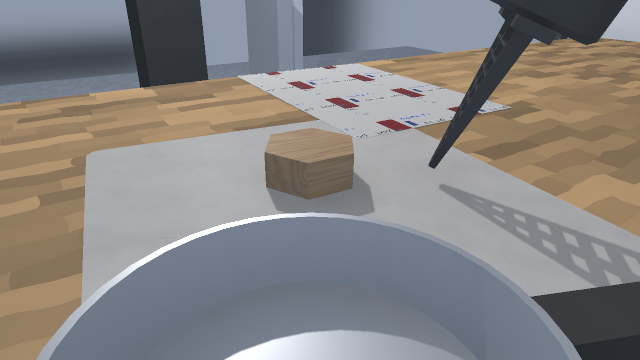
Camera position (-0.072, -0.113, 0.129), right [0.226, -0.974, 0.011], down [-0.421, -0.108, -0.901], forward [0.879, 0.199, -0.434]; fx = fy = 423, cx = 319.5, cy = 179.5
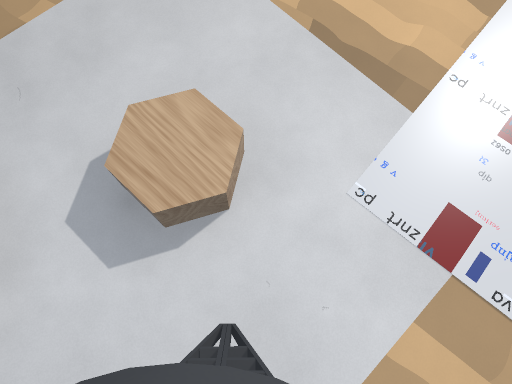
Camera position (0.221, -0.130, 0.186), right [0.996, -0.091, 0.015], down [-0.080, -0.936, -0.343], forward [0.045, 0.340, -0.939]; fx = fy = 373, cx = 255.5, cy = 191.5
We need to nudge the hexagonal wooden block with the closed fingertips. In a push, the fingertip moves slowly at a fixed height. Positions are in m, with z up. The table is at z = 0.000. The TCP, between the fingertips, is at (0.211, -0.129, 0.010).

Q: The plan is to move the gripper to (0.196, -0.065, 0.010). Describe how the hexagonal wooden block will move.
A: It slides along with almost no turn.

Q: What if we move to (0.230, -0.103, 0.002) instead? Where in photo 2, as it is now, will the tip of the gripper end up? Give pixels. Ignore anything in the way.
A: (263, 268)

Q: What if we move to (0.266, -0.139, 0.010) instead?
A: (353, 340)

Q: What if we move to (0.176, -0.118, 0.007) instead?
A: (149, 310)

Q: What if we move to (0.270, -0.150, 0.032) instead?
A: (384, 373)

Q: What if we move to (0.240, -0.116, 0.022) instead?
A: (292, 289)

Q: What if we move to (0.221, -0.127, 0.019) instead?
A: (250, 321)
